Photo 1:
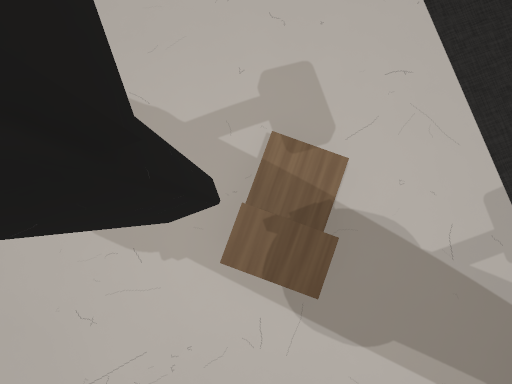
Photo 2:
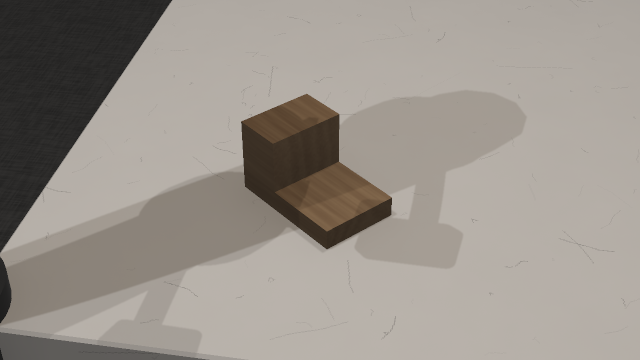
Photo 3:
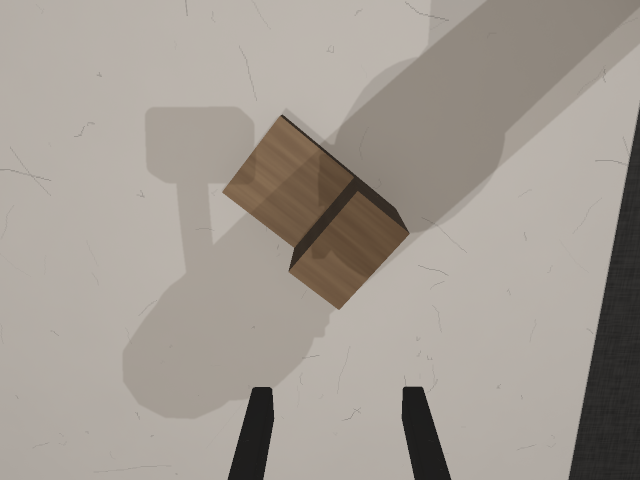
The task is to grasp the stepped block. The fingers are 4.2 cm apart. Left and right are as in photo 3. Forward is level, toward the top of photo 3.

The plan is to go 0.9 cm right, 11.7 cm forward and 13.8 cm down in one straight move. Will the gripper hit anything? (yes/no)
no
